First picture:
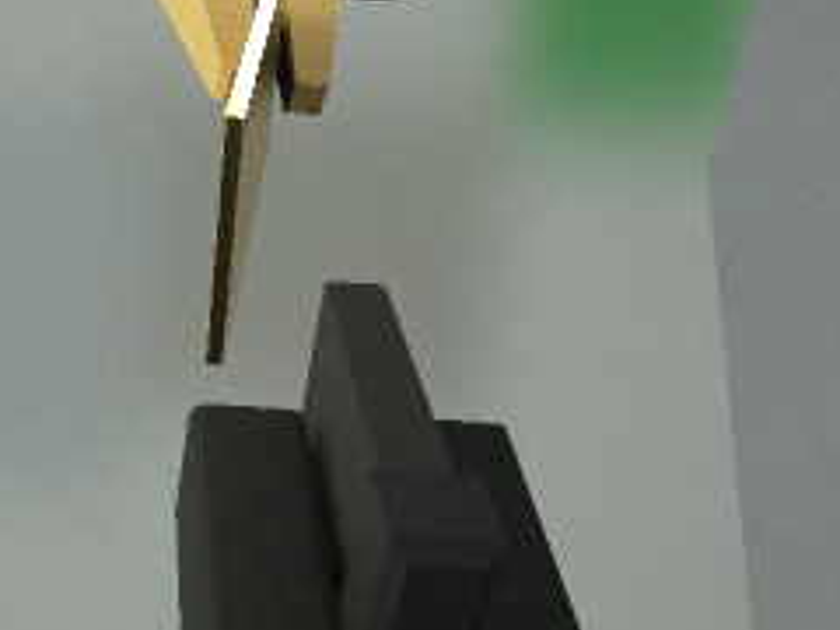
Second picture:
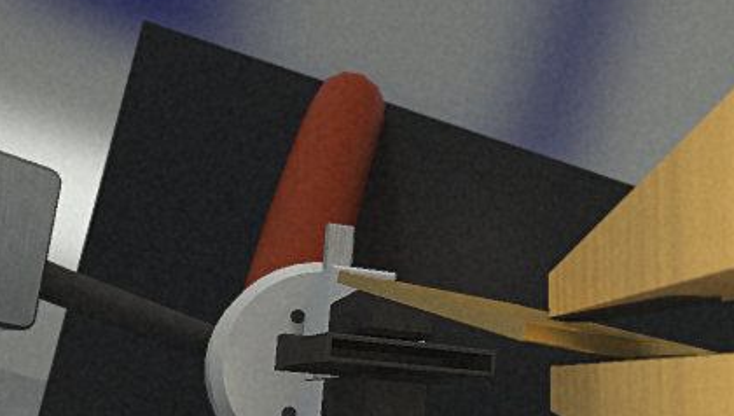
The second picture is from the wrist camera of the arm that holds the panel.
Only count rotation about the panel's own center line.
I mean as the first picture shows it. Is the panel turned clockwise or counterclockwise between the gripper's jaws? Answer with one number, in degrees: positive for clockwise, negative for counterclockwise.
-8.3

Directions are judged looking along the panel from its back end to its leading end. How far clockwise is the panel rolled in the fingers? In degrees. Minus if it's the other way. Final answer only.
+8.3
